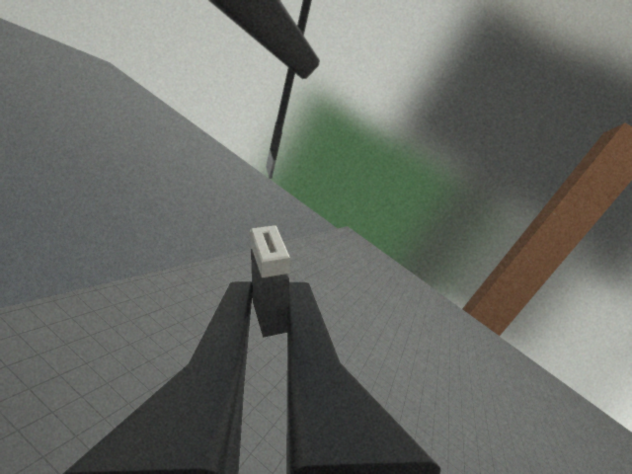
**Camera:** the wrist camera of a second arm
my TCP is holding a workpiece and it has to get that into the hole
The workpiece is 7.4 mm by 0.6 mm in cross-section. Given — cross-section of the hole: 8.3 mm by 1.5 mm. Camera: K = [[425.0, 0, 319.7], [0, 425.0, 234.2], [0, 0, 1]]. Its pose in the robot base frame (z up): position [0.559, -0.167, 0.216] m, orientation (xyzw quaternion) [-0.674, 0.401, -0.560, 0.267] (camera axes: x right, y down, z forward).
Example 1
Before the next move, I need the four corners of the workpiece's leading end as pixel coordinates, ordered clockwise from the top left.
[265, 166], [268, 166], [271, 179], [269, 178]
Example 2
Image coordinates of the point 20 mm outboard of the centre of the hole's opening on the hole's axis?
[268, 164]
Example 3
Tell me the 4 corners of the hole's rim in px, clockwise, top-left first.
[262, 232], [268, 231], [276, 251], [270, 252]
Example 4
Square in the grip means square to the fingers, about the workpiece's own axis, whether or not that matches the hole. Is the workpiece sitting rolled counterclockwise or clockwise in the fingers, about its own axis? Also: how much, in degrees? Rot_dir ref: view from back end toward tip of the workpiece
clockwise, 9°
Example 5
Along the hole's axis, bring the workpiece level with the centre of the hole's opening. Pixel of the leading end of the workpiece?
[269, 241]
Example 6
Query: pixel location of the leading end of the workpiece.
[268, 172]
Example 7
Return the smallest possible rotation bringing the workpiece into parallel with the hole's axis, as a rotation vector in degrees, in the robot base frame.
[-10, -10, 1]
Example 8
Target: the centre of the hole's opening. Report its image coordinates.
[269, 241]
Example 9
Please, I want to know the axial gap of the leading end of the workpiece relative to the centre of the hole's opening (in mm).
18.1 mm
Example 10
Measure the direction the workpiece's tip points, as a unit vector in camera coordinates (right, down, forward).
[-0.26, 0.87, 0.42]
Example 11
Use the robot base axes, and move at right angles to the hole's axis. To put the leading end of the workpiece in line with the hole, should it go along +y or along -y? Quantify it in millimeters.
0.0 mm
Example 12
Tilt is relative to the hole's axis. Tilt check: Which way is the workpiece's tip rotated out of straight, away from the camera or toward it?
The tip is rotated 8° toward the camera.
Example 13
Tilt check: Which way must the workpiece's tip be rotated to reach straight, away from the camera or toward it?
The tip must be rotated 8° away from the camera.
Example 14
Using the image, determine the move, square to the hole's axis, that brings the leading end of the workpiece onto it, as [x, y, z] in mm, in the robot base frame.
[-0.1, 0.0, 0.0]
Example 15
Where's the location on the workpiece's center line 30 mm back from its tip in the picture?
[302, 19]
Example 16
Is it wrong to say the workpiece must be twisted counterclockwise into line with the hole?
No
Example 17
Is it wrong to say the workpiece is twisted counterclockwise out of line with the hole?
Yes
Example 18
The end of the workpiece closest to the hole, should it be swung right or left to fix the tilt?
It should be swung right.
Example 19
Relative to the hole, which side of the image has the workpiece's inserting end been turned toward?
Left
